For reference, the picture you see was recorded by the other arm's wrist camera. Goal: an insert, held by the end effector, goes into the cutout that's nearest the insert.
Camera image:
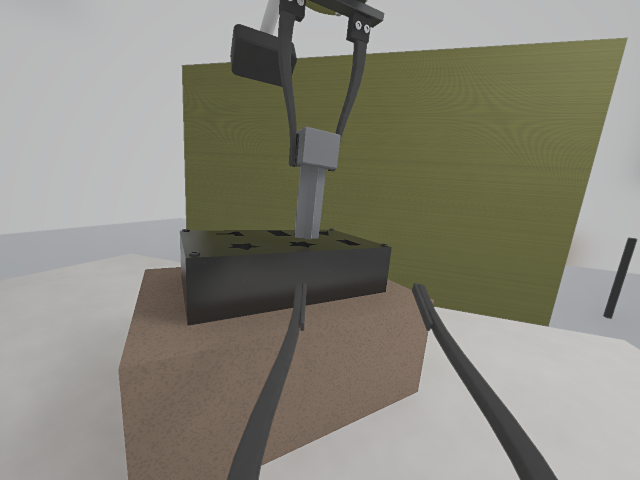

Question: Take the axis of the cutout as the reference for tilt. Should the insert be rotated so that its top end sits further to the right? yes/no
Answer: no
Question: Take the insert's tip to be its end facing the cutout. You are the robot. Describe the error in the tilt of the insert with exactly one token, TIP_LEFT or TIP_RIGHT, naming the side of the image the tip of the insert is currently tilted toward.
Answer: TIP_LEFT
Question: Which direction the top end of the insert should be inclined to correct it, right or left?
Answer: It should be inclined to the left.
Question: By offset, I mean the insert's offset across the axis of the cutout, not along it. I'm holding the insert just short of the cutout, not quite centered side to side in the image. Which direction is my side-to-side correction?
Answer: Leftward.
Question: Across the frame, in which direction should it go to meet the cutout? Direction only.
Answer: left
